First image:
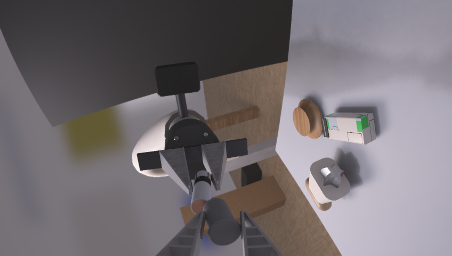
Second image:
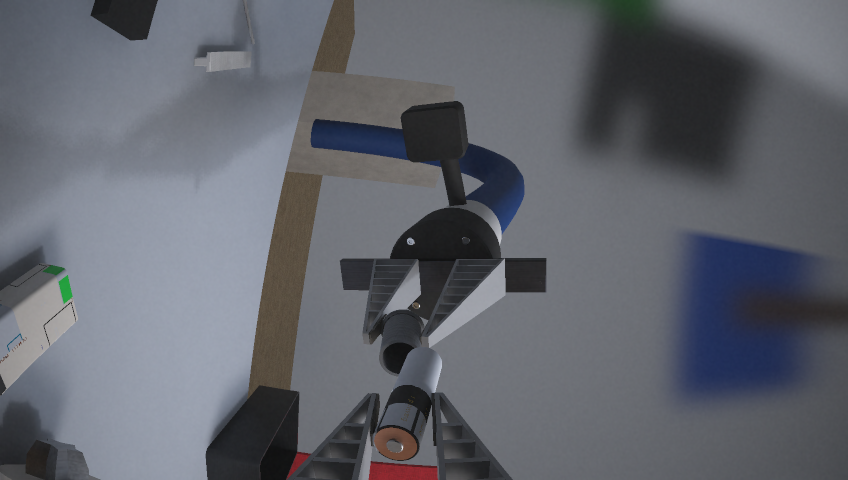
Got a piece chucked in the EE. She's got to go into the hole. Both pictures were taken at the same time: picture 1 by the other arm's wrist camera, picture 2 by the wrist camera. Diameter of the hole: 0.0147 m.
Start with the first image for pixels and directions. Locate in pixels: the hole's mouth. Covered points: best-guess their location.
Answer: (215, 208)
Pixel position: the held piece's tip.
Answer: (200, 207)
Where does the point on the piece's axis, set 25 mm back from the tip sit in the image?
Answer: (202, 190)
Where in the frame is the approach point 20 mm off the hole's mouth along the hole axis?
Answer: (210, 195)
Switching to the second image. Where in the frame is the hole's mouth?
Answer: (400, 358)
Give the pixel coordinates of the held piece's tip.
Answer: (424, 362)
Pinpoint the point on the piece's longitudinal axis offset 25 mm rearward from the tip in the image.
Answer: (411, 397)
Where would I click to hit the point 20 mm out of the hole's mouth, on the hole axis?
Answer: (398, 385)
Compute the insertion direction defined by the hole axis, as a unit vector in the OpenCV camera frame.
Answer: [-0.01, -0.23, 0.97]
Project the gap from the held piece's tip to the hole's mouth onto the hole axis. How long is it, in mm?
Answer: 4.1 mm
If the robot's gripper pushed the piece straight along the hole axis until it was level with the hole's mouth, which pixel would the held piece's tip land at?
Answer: (424, 357)
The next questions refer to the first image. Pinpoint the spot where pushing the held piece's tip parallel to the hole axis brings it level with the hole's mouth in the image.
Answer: (201, 210)
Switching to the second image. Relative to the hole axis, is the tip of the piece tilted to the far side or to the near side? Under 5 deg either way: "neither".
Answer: neither
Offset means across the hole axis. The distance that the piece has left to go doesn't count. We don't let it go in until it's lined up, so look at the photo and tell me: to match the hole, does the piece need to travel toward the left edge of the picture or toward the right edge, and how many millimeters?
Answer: Toward the left edge, 9.4 mm
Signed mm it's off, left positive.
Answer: -9.4 mm
